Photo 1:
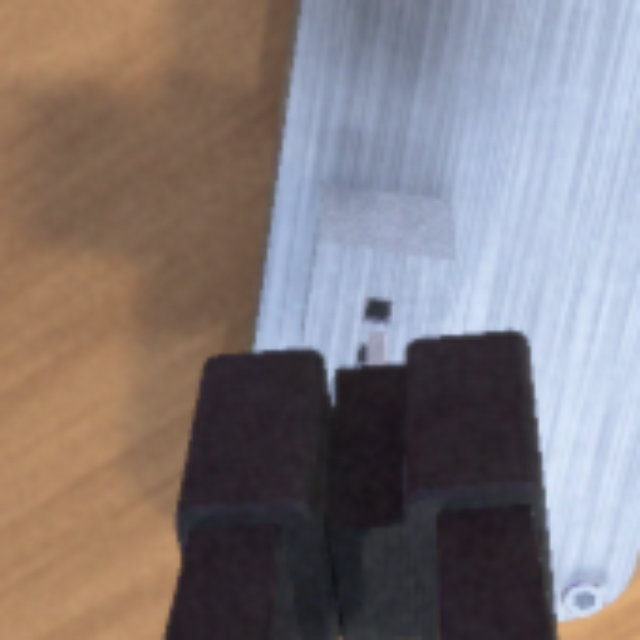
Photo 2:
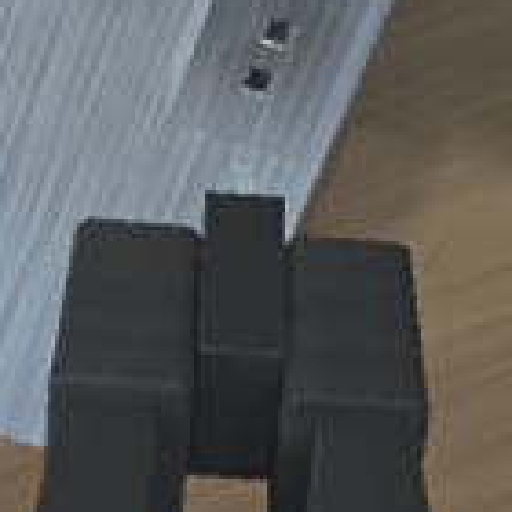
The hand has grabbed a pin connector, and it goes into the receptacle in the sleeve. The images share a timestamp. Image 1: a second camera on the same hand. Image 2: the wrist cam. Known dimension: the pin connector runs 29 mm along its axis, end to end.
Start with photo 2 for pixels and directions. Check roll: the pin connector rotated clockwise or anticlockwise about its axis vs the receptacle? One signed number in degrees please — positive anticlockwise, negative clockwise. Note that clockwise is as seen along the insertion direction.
+15
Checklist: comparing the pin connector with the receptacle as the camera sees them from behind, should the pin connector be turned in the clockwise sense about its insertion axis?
Yes
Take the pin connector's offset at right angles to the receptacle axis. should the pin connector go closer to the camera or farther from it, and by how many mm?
closer to the camera, 5.6 mm
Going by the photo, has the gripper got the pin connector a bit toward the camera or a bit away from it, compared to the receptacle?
A bit away from the camera, 5.6 mm.
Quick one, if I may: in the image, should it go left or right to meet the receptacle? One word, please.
right
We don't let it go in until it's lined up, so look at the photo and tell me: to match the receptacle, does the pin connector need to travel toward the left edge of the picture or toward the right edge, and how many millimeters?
Toward the right edge, 2.1 mm
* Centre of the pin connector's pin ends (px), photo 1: (381, 364)
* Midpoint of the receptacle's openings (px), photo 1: (372, 333)
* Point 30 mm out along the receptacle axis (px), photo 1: (365, 537)
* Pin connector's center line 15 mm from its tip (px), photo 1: (378, 470)
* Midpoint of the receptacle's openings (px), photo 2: (268, 58)
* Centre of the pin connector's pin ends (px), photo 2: (241, 196)
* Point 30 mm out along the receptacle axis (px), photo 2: (267, 247)
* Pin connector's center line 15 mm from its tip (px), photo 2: (238, 302)
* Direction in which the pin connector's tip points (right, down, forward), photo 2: [0.04, -0.45, 0.89]
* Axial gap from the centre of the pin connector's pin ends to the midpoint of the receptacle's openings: 14.1 mm
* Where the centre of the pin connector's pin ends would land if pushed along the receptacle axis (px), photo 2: (243, 113)
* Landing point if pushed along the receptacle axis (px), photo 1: (383, 280)
